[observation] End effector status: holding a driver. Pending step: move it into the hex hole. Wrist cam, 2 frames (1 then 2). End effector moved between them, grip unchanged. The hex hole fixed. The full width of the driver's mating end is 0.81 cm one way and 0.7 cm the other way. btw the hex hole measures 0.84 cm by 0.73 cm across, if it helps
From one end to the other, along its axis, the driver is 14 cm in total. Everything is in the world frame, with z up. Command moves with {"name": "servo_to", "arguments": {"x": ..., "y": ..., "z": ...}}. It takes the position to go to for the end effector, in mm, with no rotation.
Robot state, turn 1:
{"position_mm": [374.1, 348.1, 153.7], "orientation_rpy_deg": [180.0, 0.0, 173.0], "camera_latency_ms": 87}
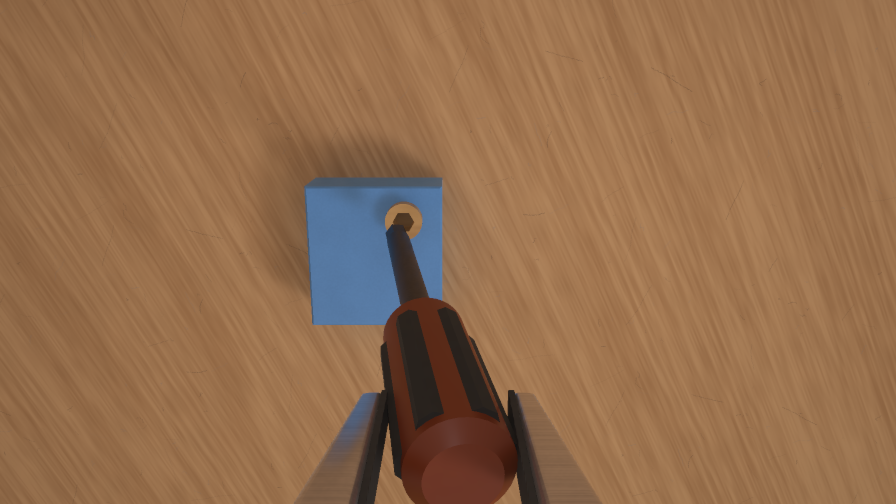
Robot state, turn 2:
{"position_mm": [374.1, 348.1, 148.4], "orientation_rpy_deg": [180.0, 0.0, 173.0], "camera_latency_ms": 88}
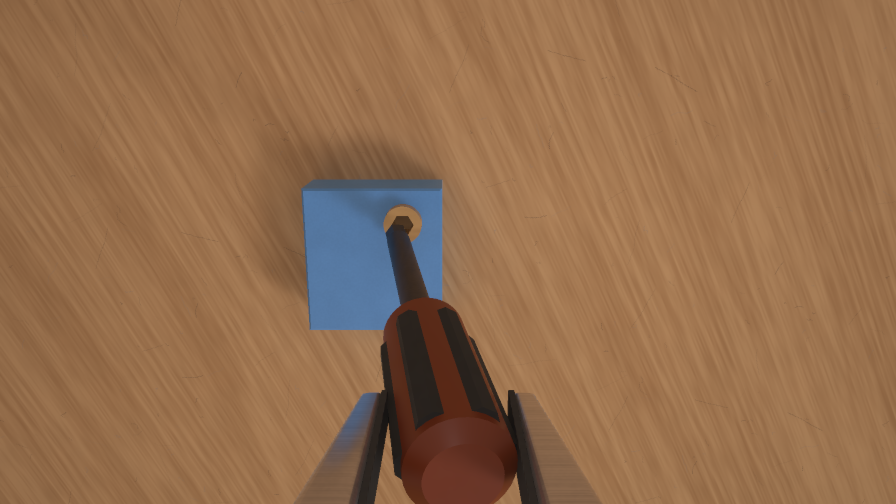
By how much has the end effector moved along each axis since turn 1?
[0.0, 0.0, -5.3]
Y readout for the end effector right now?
348.1
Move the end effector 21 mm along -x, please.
{"name": "servo_to", "arguments": {"x": 353.1, "y": 348.1, "z": 148.4}}
